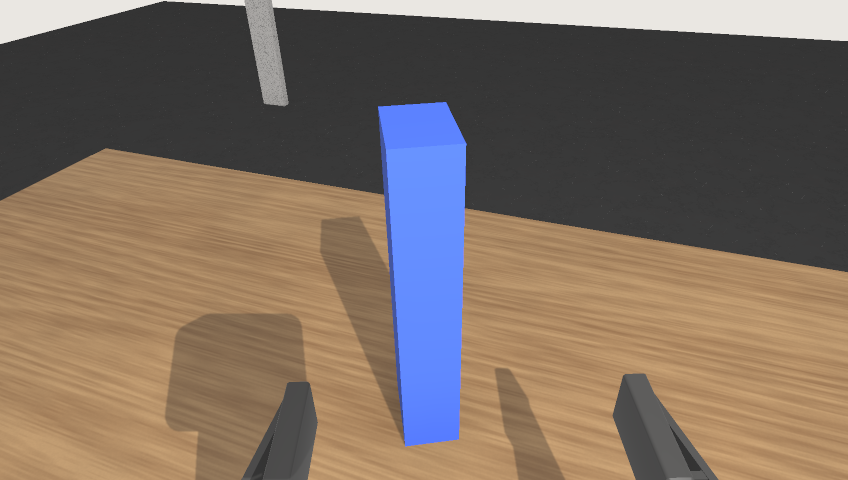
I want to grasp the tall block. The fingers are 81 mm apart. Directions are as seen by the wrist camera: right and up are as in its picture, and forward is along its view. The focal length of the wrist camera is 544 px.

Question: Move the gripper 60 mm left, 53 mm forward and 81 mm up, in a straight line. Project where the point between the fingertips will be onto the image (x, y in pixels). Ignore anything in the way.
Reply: (289, 134)

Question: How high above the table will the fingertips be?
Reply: 99 mm

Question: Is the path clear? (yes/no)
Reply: no

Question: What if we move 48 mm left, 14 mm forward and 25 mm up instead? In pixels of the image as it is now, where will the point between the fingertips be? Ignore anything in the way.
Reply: (299, 300)
